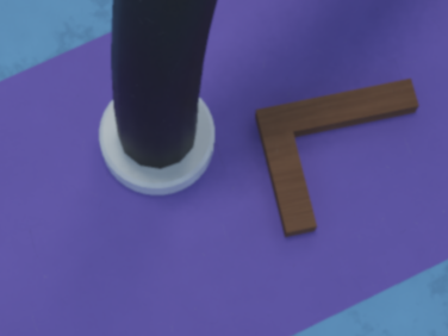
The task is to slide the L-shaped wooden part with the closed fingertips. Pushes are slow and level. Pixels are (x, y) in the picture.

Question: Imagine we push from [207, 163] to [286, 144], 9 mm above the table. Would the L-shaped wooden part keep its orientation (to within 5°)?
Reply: Yes.
